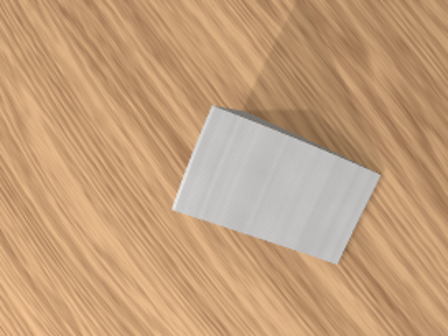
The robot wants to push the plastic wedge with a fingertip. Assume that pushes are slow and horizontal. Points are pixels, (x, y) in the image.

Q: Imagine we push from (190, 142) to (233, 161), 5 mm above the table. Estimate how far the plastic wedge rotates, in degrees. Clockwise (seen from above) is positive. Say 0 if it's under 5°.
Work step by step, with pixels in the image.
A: In the image, it goes mostly right.
The center of mass is at (261, 178). Projected to the push's height, it's at (267, 177).
The push's line passes through the center of mass.
Pushing right, through the center of mass, slides it with almost no turn.
Answer: 0
